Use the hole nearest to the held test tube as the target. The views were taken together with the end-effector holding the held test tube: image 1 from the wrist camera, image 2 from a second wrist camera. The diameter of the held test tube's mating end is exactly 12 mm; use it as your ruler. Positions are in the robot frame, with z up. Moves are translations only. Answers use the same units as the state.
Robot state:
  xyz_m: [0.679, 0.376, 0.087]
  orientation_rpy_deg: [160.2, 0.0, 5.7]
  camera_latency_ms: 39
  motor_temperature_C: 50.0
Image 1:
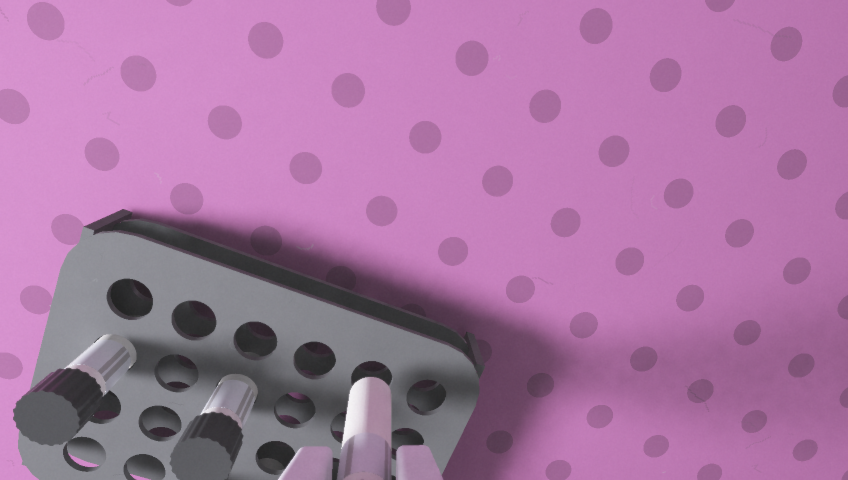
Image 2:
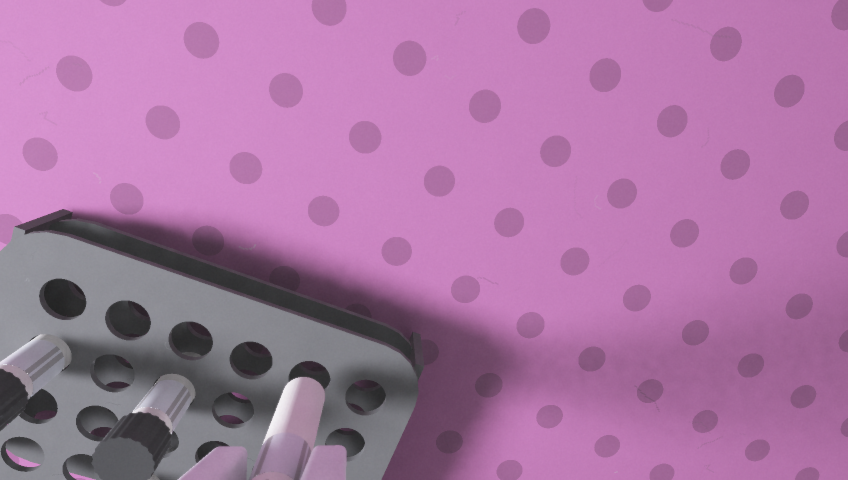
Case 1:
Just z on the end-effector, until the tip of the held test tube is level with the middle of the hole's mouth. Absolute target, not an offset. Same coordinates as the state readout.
[0.679, 0.376, 0.077]
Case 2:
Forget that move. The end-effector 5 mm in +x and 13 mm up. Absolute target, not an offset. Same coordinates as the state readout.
[0.684, 0.376, 0.100]
